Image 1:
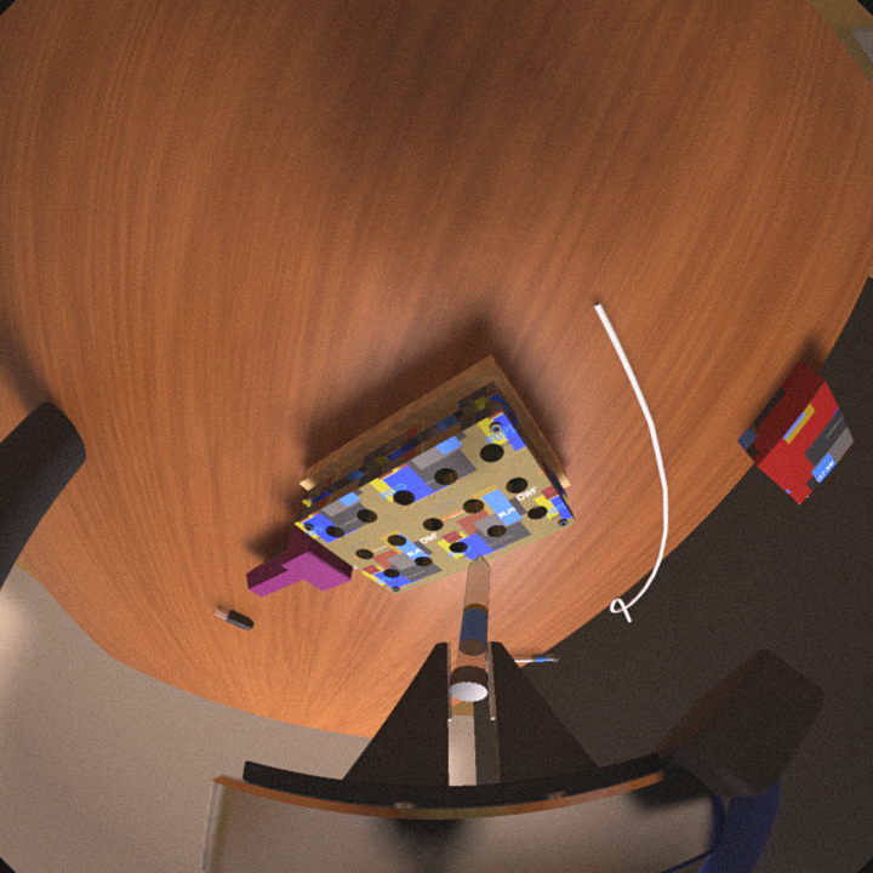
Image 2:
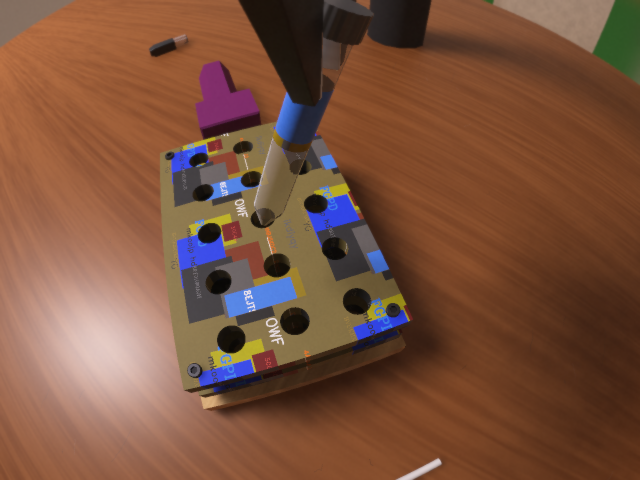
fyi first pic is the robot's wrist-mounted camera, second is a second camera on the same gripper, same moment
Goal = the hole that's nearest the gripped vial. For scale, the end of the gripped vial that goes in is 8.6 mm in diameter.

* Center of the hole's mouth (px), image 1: [473, 506]
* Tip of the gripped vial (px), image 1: [480, 556]
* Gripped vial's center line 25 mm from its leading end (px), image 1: [476, 599]
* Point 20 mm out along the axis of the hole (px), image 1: [476, 541]
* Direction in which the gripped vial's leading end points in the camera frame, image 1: [0.14, -0.33, 0.93]
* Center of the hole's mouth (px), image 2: [277, 265]
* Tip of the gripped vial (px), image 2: [263, 222]
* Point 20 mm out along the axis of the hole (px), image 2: [270, 234]
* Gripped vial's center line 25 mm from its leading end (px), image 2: [284, 160]
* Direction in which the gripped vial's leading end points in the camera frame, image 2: [-0.32, 0.55, 0.77]
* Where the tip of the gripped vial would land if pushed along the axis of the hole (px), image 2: [274, 266]
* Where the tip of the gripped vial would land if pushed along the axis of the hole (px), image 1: [475, 507]
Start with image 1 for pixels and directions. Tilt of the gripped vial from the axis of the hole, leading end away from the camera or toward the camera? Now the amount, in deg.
Away, 18°
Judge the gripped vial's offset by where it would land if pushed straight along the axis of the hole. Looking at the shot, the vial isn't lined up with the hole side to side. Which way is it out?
Right
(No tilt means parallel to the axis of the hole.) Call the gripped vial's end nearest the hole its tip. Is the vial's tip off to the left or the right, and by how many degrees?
The right, 6°
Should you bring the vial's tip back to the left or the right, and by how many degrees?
The left, 6°
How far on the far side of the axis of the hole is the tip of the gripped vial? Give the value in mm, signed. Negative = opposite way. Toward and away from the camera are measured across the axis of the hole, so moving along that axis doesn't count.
0.9
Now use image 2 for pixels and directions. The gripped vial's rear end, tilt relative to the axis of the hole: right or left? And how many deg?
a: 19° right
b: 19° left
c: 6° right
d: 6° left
a
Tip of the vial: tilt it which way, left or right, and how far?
19° to the right
